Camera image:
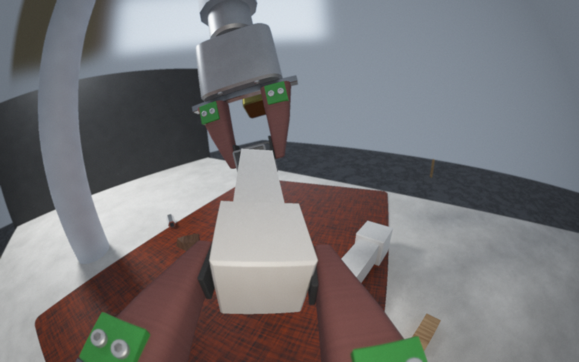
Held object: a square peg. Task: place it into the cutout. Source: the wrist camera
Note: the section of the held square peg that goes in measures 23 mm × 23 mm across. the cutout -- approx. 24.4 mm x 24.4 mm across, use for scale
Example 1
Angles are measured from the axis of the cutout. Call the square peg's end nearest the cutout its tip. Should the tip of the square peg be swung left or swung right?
It should be swung right.
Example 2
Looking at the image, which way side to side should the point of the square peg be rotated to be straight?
Right
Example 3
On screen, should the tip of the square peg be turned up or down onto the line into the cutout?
down
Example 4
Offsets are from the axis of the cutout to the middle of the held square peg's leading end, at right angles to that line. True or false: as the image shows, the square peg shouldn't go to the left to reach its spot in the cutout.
False
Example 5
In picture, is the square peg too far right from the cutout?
Yes
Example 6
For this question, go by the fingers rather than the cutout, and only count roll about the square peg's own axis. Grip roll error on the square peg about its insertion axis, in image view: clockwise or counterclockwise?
clockwise
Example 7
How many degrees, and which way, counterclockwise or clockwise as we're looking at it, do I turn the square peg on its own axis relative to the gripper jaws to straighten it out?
7 degrees counterclockwise
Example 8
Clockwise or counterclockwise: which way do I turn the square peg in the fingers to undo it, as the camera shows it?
counterclockwise
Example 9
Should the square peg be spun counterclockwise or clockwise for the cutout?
Counterclockwise
